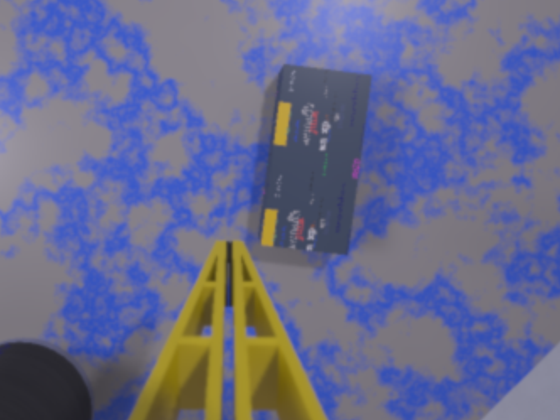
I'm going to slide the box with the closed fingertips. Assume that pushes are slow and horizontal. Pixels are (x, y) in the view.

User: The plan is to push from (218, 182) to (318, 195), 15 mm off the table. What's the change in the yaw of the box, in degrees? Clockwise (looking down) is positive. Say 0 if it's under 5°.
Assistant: -31
